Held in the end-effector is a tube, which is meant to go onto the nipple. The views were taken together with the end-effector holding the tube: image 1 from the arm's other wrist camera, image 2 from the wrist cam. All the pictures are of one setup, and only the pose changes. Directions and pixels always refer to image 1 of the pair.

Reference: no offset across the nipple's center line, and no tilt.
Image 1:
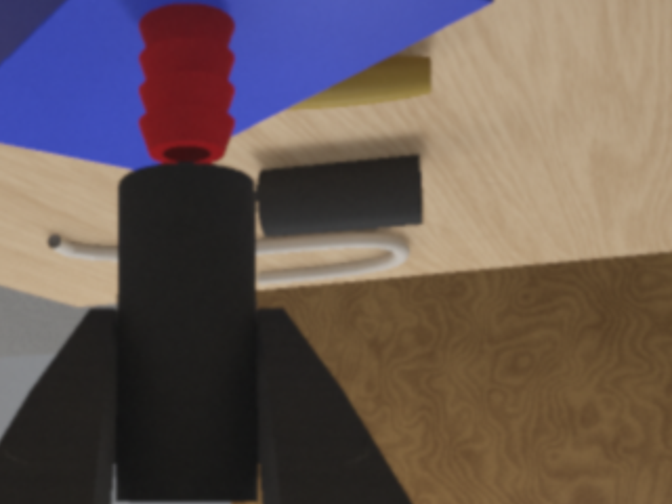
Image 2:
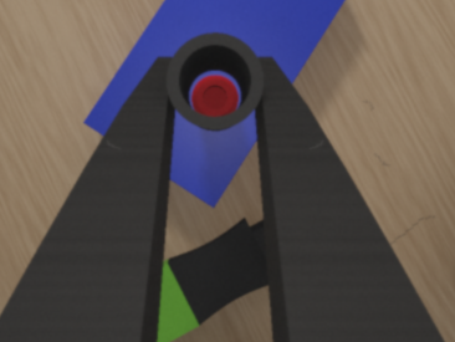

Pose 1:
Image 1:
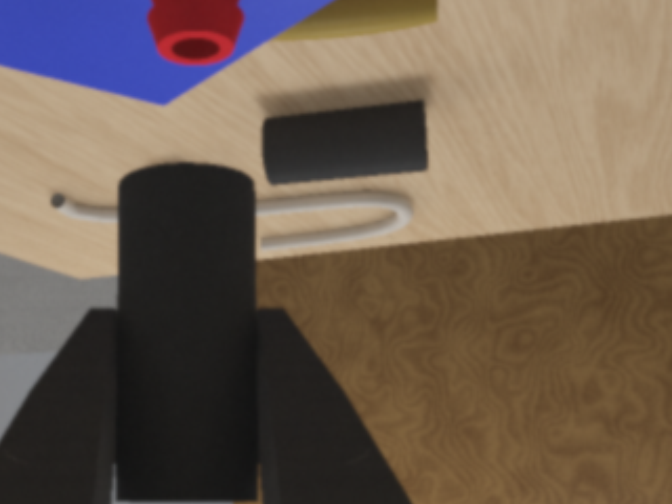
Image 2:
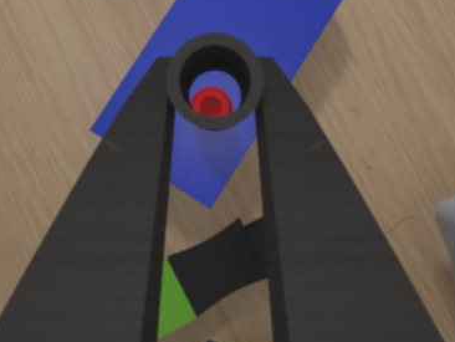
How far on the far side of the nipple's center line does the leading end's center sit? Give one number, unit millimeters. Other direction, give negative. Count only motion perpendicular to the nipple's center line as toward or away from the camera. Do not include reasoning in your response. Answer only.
+2.1
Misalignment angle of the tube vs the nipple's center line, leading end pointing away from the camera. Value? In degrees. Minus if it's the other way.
0
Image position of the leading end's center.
[186, 183]
